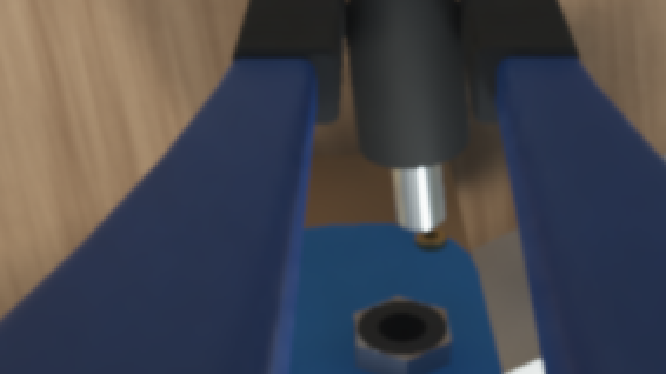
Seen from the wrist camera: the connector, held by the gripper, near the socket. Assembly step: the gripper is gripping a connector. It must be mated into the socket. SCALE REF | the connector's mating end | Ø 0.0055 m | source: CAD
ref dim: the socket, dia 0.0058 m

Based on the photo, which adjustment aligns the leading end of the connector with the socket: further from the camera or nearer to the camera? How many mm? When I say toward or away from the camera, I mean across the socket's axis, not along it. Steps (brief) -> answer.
Tip at (421, 221), socket at (402, 327)
Gap along the axis ≈ 14.1 mm
Pushed straight in, it lands at (419, 320)
Its miss has a component of 7.0 px further from the camera
Scale that way ≈ 5.05 px/mm
Offset = 7.0 / 5.05 = 1.4 mm
Final answer: 1.4 mm nearer

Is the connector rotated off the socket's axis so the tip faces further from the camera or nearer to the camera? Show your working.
Tip at (421, 221)
20 mm back along its center line: (407, 66)
If it were straight, that would be at (424, 63)
The difference has a component of 3.0 px nearer to the camera
At about 4.07 px/mm, that's 3.0 / 4.07 = 0.7 mm
Its rear end leans asin(0.7 / 20) = 2° that way, so its tip points further from the camera
Final answer: Further

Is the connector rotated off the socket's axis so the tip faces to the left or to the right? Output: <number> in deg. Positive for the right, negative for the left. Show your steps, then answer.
Tip at (421, 221)
20 mm back along its center line: (407, 66)
If it were straight, that would be at (424, 63)
The difference has a component of 17.1 px to the left
At about 9.44 px/mm, that's 17.1 / 9.44 = 1.8 mm
Its rear end leans asin(1.8 / 20) = 5° that way, so its tip points to the right
Final answer: 5

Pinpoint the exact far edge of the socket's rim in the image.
(402, 313)

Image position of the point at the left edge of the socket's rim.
(377, 327)

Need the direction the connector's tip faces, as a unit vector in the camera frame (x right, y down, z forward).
[0.09, 0.92, 0.38]

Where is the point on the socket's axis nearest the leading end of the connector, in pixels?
(403, 228)
